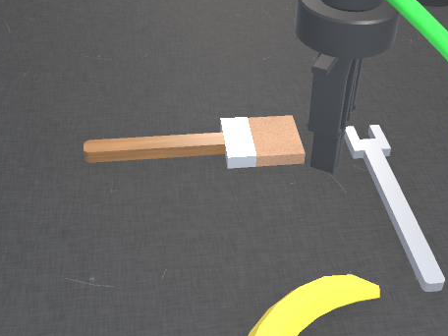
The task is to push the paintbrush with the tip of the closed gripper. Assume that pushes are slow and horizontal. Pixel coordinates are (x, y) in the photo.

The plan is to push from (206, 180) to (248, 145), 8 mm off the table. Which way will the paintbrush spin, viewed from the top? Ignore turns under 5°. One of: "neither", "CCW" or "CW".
CCW
